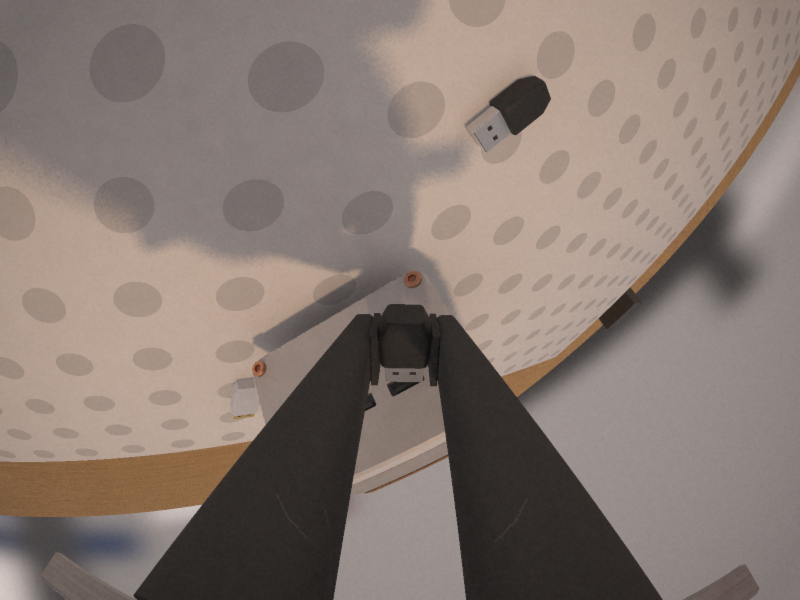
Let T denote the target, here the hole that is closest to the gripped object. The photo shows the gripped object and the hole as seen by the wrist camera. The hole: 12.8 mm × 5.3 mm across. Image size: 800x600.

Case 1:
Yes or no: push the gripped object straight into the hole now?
No. Swing the gripped object's rear end 15.9° to the left and 16.2° toward the bottom of the picture, pivoting on its leading end. Twist it 23.9° anticlockwise, as seen from its rear end. Shift the gripped object 0.7 mm to the left and 1.0 mm toward the bottom of the picture. Then push it straight in.
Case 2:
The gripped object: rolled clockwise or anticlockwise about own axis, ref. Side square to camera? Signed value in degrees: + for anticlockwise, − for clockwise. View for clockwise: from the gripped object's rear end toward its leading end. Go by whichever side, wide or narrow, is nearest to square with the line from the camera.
0.0
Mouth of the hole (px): [405, 382]
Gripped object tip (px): [404, 376]
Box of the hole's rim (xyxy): [386, 366, 425, 397]
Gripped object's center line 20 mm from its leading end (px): [404, 340]
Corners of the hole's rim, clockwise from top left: [386, 384], [418, 366], [425, 379], [392, 397]
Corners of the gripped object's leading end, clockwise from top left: [386, 370], [422, 370], [422, 382], [385, 381]
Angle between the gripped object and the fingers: 62.9°
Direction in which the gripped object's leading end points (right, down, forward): [0.00, 0.68, 0.74]
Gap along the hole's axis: 4.0 mm
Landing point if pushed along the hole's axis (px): [407, 378]
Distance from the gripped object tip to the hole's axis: 1.3 mm
